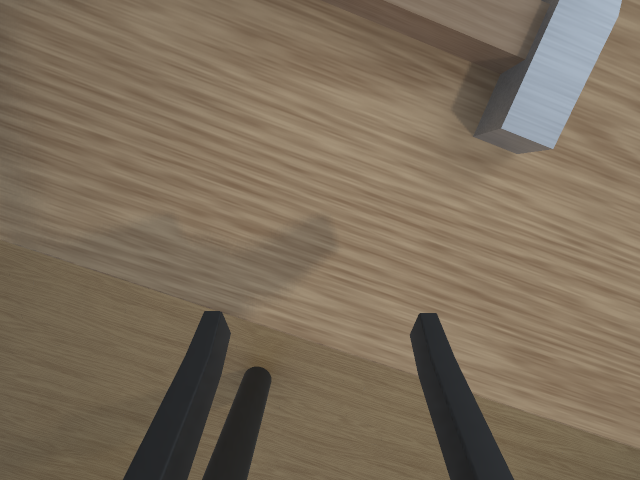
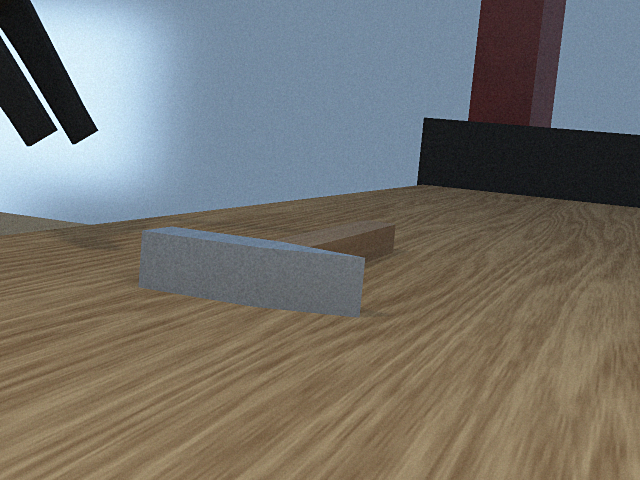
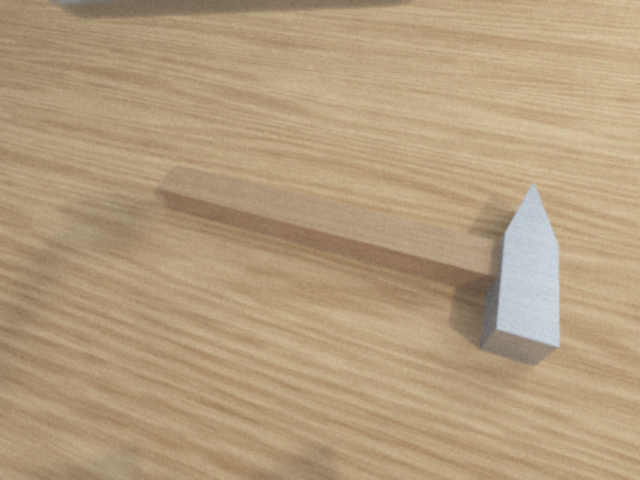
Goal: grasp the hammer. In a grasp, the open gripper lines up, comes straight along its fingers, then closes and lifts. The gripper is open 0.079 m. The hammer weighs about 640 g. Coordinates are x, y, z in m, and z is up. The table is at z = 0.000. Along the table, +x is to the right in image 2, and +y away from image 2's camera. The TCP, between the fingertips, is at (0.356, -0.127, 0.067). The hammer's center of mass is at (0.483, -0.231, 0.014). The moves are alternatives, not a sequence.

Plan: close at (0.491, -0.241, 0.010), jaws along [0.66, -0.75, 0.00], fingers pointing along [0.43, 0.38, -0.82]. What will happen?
A finger hits the hammer on the way in.

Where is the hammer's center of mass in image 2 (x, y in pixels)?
(248, 265)

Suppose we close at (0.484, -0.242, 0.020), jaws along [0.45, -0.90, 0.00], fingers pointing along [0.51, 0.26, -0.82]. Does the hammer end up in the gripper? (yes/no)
no

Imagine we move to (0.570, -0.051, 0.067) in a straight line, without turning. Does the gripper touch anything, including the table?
No.

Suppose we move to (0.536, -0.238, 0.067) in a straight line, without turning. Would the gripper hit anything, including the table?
No.
